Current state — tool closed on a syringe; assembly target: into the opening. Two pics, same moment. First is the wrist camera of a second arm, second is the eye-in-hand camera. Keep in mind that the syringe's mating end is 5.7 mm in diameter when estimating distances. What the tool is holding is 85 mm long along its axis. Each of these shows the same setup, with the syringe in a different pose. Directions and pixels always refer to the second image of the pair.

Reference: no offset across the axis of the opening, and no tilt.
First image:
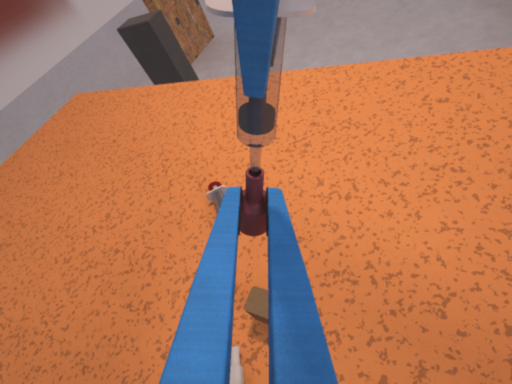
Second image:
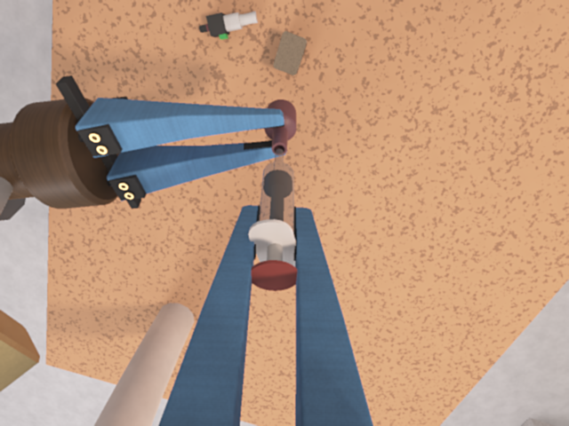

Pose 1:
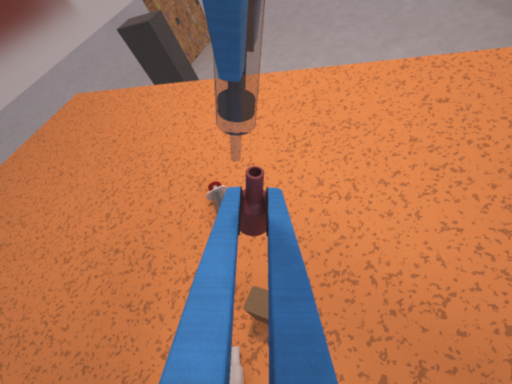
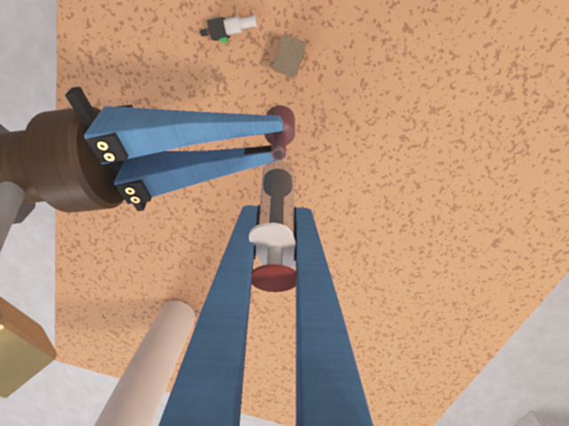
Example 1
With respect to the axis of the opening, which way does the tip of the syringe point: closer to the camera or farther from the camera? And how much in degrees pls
closer, 2 degrees
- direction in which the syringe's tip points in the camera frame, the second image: [0.01, -0.75, 0.66]
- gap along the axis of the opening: 7 mm
